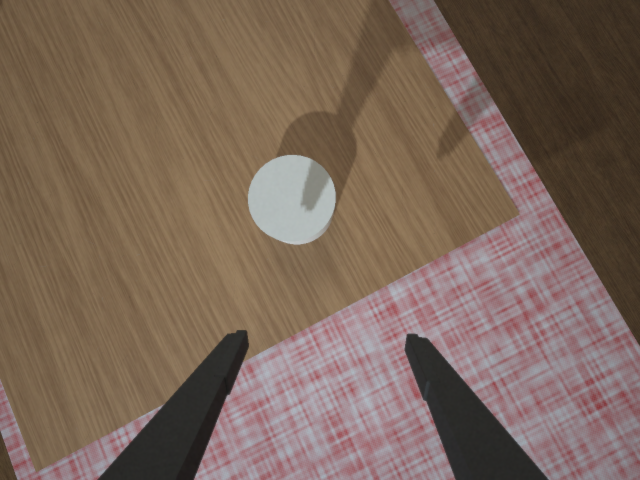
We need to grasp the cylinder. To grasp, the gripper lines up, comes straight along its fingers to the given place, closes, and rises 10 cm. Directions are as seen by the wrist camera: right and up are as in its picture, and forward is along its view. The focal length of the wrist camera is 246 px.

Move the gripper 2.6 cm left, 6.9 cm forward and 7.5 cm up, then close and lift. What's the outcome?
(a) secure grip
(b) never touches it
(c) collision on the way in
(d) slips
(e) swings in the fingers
a

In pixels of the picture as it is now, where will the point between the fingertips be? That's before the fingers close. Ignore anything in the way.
[290, 205]
